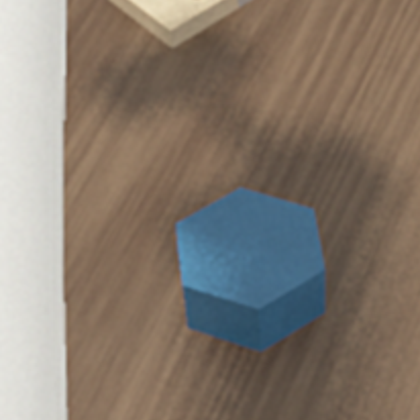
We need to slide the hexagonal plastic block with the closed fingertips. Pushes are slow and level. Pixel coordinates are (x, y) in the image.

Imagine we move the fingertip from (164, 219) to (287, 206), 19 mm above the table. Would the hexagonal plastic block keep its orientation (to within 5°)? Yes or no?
No
